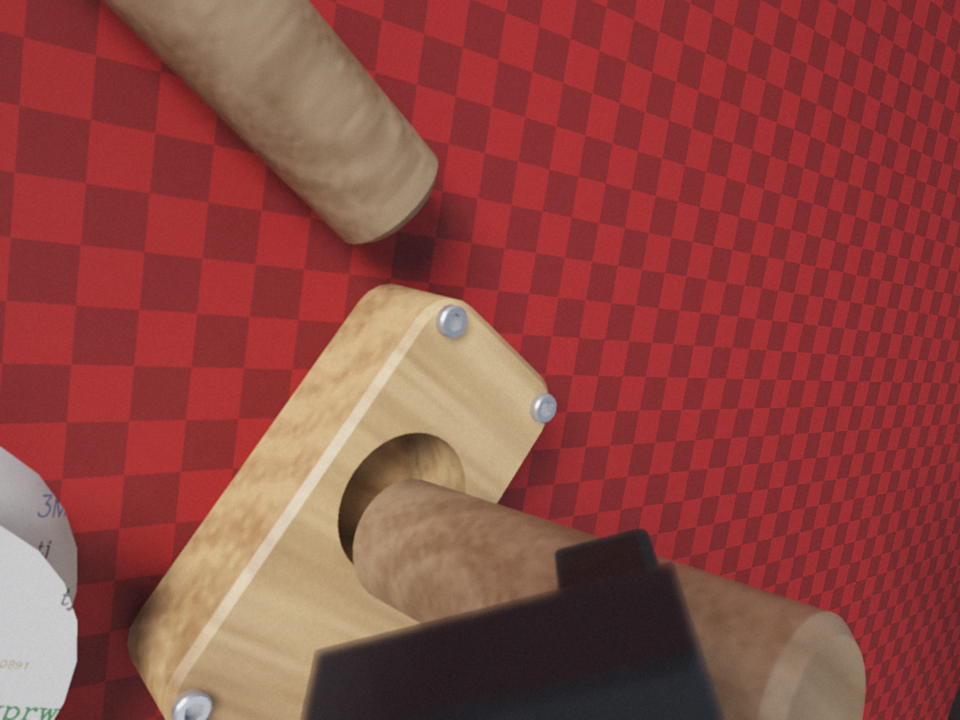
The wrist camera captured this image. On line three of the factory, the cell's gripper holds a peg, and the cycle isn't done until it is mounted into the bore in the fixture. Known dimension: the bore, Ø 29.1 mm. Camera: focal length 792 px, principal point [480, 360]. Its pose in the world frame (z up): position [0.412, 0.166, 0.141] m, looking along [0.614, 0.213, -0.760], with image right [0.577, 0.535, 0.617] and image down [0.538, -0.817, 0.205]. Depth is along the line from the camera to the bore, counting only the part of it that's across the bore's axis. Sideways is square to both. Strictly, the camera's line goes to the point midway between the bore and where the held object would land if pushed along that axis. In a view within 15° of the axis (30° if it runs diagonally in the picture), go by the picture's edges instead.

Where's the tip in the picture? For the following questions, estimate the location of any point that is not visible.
[400, 537]
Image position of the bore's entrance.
[405, 505]
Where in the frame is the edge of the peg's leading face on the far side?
[432, 558]
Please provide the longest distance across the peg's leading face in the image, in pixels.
105 px
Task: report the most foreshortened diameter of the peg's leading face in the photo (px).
79 px
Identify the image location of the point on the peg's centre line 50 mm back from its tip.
[600, 624]
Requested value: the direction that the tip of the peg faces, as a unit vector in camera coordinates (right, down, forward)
[-0.65, -0.08, 0.76]
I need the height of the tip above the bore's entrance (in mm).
1.4 mm
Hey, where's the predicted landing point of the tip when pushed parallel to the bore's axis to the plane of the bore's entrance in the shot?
[396, 535]
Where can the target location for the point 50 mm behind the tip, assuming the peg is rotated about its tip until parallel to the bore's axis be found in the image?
[589, 669]
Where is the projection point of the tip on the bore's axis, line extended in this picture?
[409, 508]
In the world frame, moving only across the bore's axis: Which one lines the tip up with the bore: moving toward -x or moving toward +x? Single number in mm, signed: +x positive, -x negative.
-2.1
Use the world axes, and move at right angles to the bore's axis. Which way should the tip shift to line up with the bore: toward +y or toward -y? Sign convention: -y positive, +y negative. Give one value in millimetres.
-5.6
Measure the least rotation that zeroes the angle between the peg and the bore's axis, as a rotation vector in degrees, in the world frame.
[7, 3, 0]
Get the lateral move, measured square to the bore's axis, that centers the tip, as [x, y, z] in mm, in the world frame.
[-2.1, 5.6, 0.0]
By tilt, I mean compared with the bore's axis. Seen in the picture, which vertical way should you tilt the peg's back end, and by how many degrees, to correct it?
Down, 7°
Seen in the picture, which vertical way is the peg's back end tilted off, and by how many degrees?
Up, 7°
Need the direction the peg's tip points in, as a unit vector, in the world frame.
[0.05, -0.12, -0.99]
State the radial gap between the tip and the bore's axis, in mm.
6.0 mm
